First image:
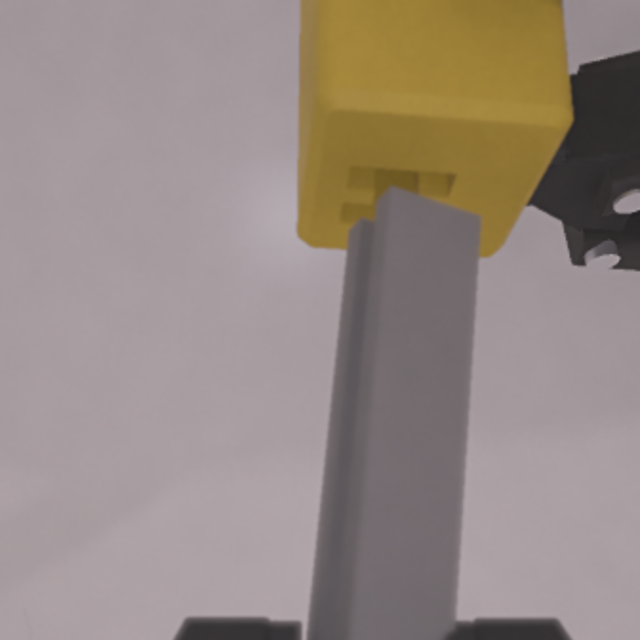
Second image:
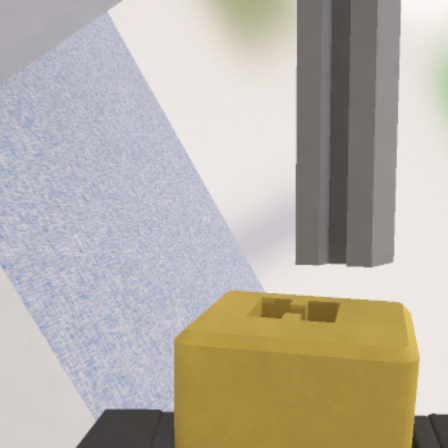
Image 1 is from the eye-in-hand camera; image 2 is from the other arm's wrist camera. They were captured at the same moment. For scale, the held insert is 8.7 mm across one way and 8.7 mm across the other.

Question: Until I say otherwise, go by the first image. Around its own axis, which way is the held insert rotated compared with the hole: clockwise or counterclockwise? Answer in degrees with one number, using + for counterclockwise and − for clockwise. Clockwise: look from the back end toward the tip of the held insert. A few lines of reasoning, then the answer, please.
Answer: Across its tip, its midline runs from [369, 209] to [455, 237]
Matched to the hole, that would run from [365, 216] to [461, 230]
So it's rolled about 17° clockwise
=> -17

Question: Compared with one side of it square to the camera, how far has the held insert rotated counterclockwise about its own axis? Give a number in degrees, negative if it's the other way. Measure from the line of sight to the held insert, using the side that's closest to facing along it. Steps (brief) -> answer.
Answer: Across its tip, its midline runs from [369, 209] to [455, 237]
Square to the camera, that would run from [364, 220] to [462, 227]
So it's rolled about 25° clockwise
=> -25

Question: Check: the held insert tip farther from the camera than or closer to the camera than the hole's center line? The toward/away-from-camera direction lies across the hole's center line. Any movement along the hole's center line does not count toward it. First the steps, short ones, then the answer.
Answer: The first image: tip at [413, 223], hole at [395, 200]
The second image: tip at [345, 263], hole at [295, 309]
Let g be the gap along the axis, d the offset away from the first image's camera, and s the offset to the right in the first image
s ≈ 1.6 mm
In the first image it looks 2.0 mm out along the axis: 0.84 g + 0.54 d - 0.01 s = 2.0
In the second image it looks 5.5 mm across the axis (right is positive): -1.0 d + 0.08 s = 5.5
Solving: g = 5.9 mm, d = -5.4 mm
=> Closer

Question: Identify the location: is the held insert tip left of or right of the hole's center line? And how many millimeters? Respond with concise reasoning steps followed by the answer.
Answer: Tip at [413, 223], hole at [395, 200]
Gap along the axis ≈ 5.9 mm
Pushed straight in, it lands at [411, 166]
Its miss has a component of 17.5 px right
Scale that way ≈ 10.69 px/mm
Offset = 17.5 / 10.69 = 1.6 mm
=> 1.6 mm right

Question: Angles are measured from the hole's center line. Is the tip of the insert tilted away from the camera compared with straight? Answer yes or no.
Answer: no

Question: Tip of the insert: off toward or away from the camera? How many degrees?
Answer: Toward, 2°
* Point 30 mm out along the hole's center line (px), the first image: [401, 502]
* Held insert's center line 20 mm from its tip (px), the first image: [395, 438]
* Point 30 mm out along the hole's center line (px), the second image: [307, 36]
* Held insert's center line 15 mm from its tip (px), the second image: [348, 127]
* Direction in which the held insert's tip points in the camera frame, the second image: [0.00, 0.99, 0.14]
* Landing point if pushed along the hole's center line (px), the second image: [342, 313]

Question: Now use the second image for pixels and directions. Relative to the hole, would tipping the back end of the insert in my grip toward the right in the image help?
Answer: Yes

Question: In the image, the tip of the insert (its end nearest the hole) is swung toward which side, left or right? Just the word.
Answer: right

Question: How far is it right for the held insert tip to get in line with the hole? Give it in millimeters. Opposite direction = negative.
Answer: -5.5
